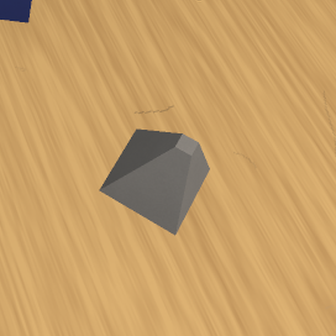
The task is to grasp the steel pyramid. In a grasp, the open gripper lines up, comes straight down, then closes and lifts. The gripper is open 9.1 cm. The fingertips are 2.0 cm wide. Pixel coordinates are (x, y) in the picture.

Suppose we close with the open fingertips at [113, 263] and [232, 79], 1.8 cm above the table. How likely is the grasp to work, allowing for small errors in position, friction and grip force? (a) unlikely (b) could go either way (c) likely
c
